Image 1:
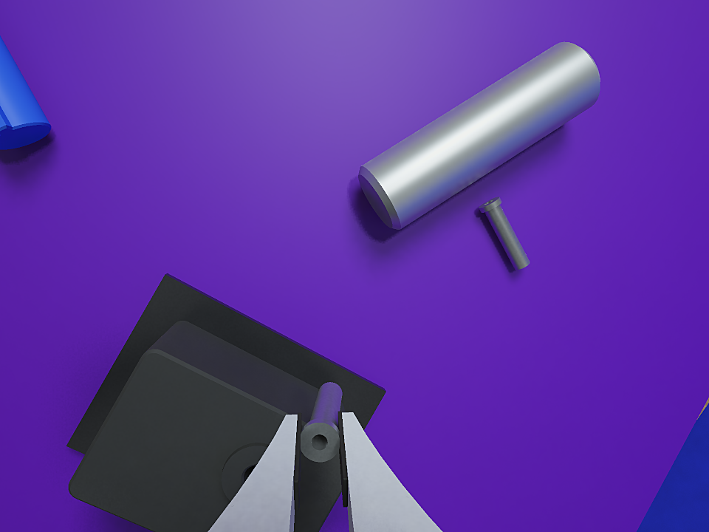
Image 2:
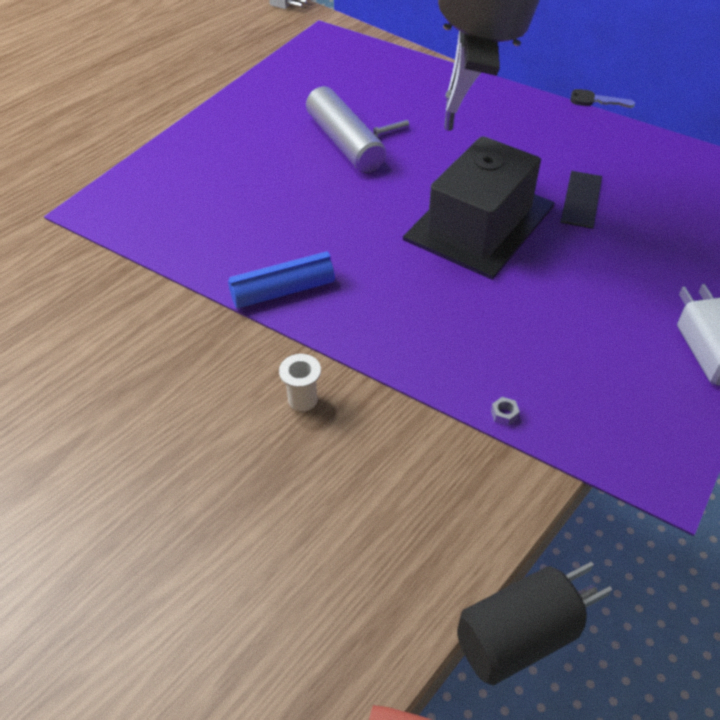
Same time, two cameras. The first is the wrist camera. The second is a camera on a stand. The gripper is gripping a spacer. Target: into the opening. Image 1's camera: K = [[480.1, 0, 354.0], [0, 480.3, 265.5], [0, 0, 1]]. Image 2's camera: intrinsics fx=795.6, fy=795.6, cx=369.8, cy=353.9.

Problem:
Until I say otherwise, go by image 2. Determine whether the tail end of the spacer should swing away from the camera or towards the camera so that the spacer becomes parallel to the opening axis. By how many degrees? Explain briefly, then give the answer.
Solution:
If it were straight, the spacer would be seen about 57° from end-on
It's seen about 47° from end-on
Its tail end leans 57 - 47 = 10° towards the camera, so its tip points away from the camera
Answer: 10° away

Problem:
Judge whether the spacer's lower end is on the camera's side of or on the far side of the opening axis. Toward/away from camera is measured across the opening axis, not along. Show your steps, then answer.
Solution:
Image 2: tip at (449, 127), opening at (488, 159)
Image 1: tip at (330, 393), opening at (255, 477)
Let g be the gap along the axis, d the offset away from image 2's camera, and s the offset to the right in image 2
s ≈ -27.8 mm
In image 2 it looks 17.4 mm out along the axis: 0.82 g + 0.57 d + 0.02 s = 17.4
In image 1 it looks 16.9 mm across the axis (right is positive): 1.0 d + 0.03 s = 16.9
Solving: g = 9.6 mm, d = 17.7 mm
Answer: Far side
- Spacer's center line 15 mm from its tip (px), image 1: (325, 417)
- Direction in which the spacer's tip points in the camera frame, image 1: [0.03, -0.09, 1.00]
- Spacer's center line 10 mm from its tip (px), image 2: (450, 115)
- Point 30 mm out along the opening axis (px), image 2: (494, 118)
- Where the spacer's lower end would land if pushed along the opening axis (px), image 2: (447, 140)
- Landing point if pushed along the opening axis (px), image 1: (326, 381)
